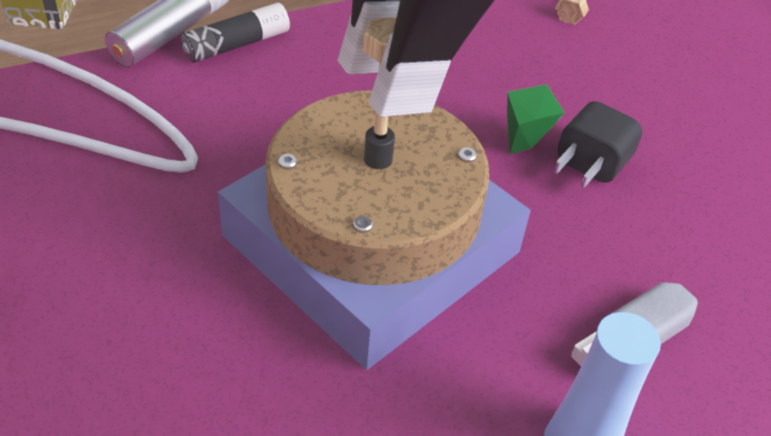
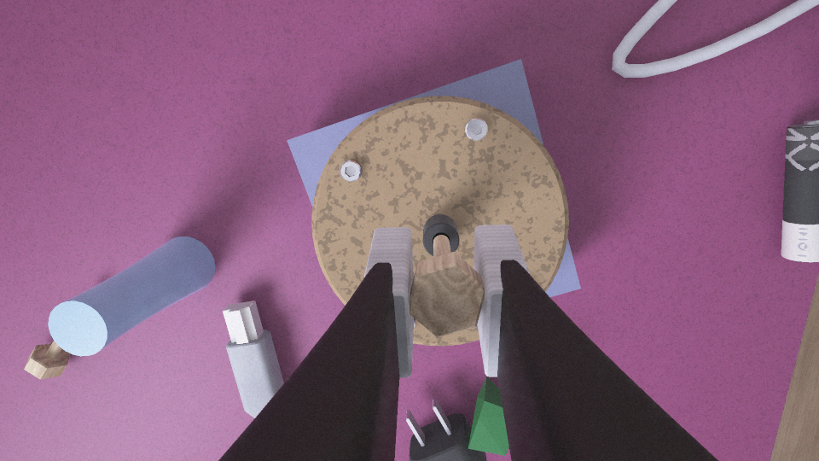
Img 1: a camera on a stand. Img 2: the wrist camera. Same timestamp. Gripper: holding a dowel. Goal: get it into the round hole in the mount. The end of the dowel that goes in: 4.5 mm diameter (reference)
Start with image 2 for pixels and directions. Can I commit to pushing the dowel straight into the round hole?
Yes. It's lined up and straight, so push it straight in.
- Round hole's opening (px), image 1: (380, 134)
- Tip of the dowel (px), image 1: (380, 131)
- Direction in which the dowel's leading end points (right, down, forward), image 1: [-0.06, 0.67, 0.74]
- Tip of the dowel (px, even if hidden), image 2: (441, 242)
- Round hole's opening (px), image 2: (441, 240)
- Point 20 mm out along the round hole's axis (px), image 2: (443, 262)
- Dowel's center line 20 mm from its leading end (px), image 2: (443, 264)
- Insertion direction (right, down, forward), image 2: [0.04, -0.24, 0.97]
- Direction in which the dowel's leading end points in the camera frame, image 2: [0.04, -0.24, 0.97]
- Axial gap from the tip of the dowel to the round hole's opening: 1.4 mm
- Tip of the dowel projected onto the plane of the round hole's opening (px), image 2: (441, 240)
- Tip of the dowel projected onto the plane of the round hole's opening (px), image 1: (380, 134)
